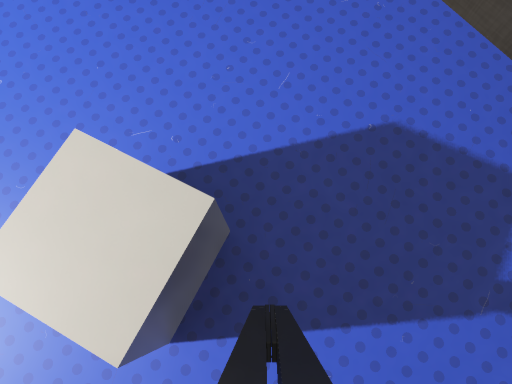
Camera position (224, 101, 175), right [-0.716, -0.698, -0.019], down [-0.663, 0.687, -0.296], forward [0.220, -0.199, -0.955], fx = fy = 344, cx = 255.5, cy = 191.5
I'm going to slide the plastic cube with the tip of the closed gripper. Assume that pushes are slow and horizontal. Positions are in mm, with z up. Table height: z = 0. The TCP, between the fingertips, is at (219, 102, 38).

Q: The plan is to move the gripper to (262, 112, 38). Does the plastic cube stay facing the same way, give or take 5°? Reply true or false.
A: false
